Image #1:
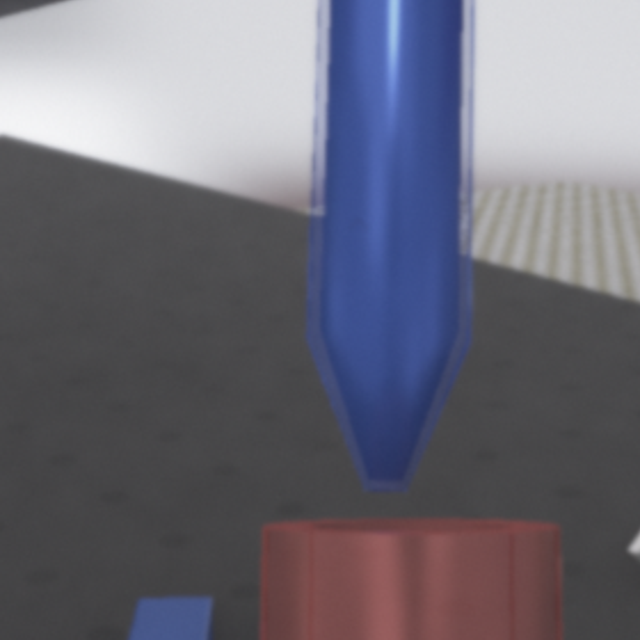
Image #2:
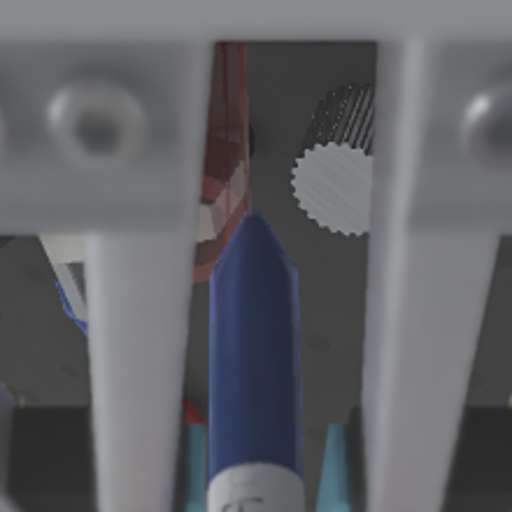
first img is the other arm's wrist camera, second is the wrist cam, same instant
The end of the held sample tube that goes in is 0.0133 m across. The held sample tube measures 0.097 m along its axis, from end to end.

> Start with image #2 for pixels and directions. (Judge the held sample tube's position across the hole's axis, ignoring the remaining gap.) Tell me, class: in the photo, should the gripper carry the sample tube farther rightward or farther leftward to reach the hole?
It should carry it farther leftward.
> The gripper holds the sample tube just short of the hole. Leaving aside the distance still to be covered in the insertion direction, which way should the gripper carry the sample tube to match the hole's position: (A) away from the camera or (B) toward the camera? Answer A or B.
A
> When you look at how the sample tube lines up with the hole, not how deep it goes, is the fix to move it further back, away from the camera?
Yes
